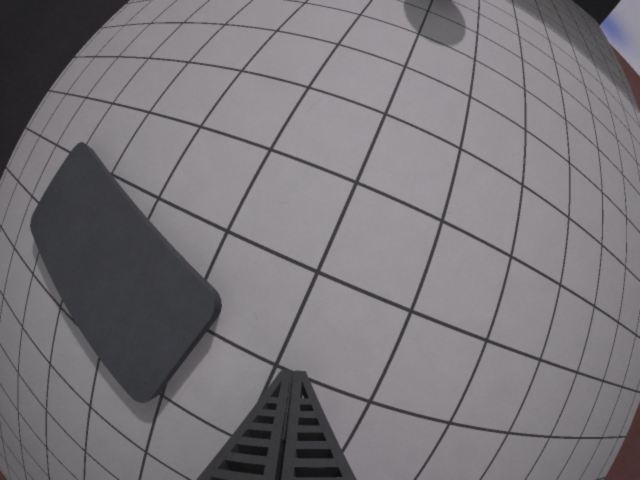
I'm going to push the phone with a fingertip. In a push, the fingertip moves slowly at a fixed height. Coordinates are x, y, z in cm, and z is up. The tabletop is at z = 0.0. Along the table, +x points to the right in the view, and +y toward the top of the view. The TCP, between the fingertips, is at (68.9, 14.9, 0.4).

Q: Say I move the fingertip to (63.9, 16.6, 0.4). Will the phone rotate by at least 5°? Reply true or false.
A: false
